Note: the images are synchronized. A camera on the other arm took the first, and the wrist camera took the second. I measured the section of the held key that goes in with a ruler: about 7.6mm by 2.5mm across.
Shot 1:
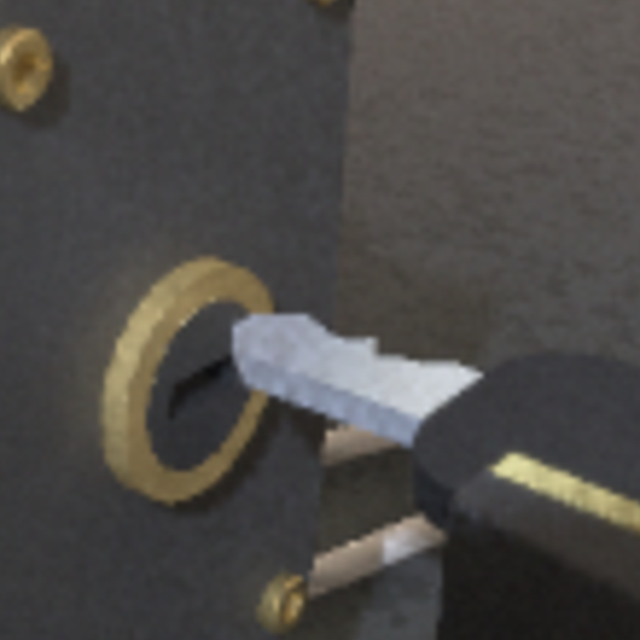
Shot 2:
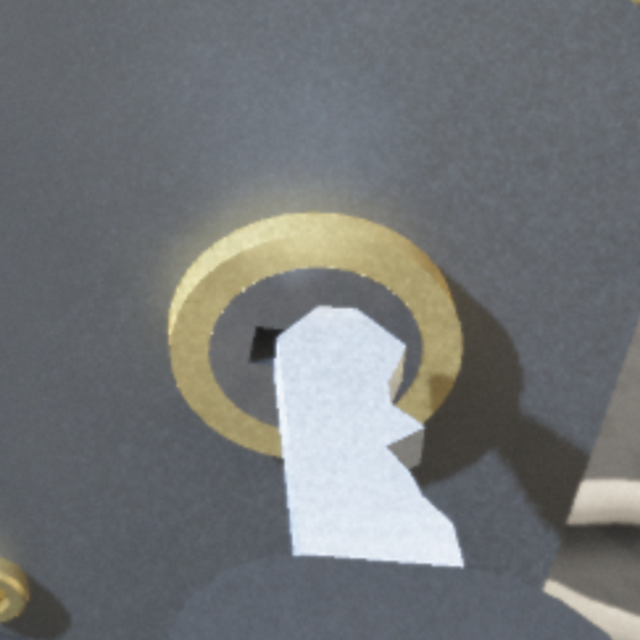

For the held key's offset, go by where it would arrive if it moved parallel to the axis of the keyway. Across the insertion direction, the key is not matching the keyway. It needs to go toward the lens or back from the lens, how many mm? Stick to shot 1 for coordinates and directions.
Back from the lens, 2.9 mm.
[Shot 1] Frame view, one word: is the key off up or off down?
up
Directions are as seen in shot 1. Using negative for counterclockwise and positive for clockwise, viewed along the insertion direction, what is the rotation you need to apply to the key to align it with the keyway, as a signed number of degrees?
+5.5°
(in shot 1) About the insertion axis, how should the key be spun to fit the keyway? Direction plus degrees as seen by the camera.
CW 5.5°
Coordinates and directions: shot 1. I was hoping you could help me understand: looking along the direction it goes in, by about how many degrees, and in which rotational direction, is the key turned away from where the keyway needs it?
5.5° counterclockwise
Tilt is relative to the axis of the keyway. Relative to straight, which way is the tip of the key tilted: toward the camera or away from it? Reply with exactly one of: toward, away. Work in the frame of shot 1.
away
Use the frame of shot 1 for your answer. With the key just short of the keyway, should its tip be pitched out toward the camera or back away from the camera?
Out toward the camera
